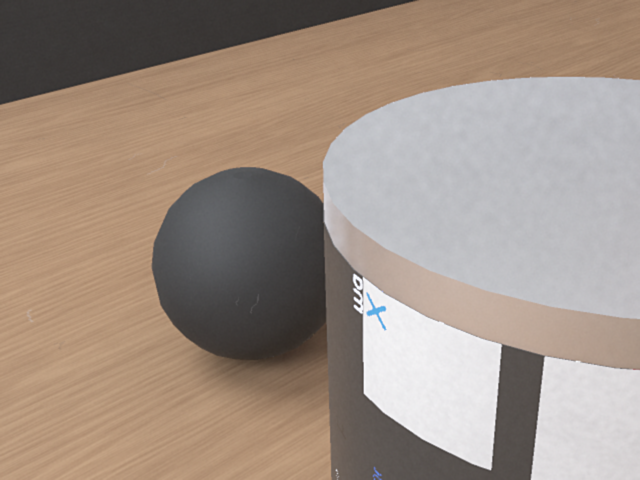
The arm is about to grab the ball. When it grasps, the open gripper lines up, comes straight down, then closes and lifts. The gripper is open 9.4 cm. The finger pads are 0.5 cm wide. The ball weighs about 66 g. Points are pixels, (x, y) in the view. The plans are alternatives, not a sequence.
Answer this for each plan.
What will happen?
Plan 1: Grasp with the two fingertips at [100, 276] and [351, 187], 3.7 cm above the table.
It's held firmly, and lifts cleanly.
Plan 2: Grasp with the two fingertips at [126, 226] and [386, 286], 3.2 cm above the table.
It's held firmly, and lifts cleanly.
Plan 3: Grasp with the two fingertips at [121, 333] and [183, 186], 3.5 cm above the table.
A finger catches its edge, and pushes it aside.
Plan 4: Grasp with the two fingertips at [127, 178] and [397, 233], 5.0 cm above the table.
It slips out of the fingers as they lift.
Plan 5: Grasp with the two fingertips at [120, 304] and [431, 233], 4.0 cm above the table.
It slips out as the fingers close.
